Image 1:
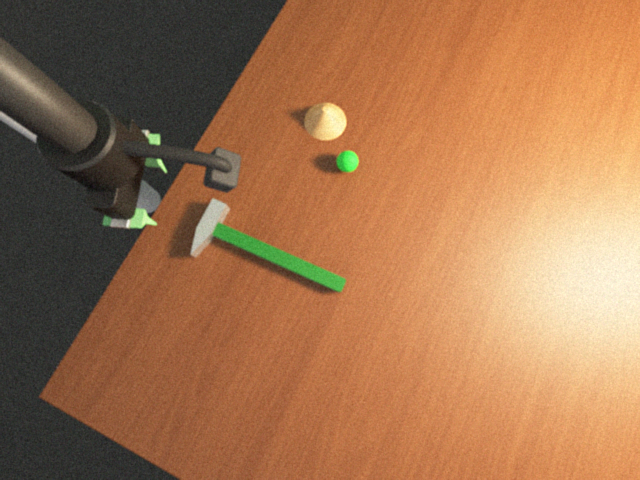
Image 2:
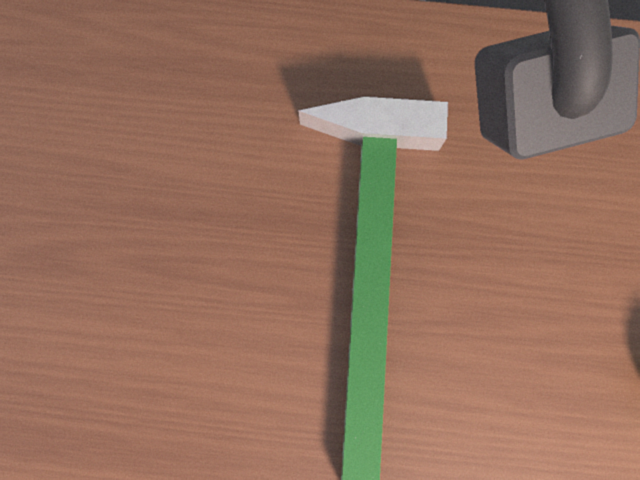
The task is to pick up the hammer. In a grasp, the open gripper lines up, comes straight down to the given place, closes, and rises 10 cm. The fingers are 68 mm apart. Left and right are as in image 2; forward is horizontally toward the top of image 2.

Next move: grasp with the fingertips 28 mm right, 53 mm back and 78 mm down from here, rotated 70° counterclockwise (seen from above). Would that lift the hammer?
Yes.

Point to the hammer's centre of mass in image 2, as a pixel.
(383, 147)
